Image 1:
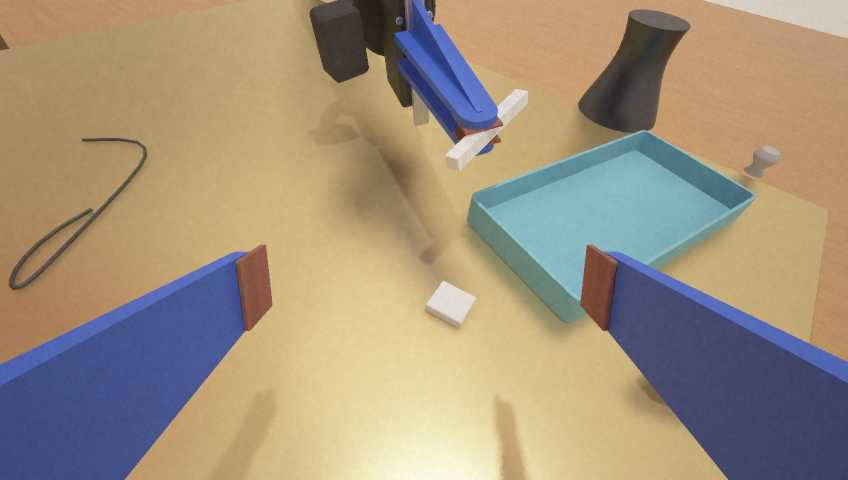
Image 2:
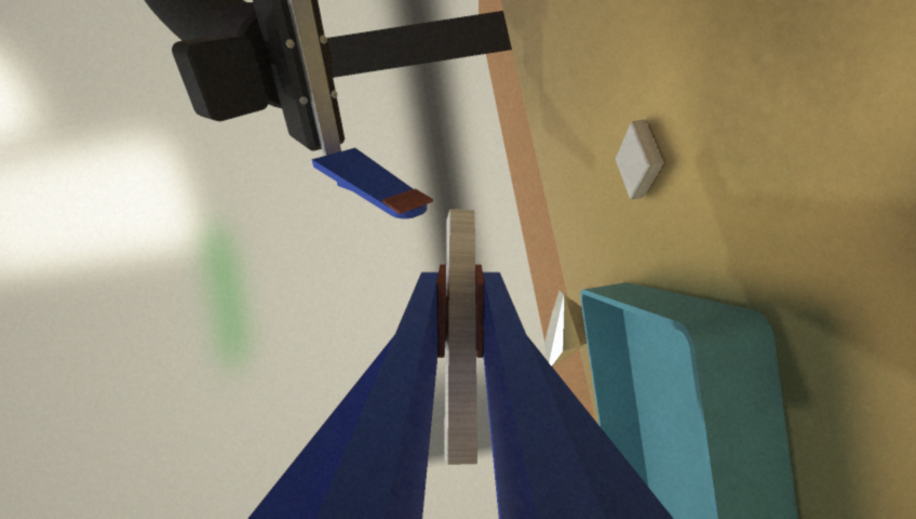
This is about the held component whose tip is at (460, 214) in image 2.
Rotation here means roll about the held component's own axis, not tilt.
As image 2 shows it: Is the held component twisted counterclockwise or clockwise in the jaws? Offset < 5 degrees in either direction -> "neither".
Clockwise
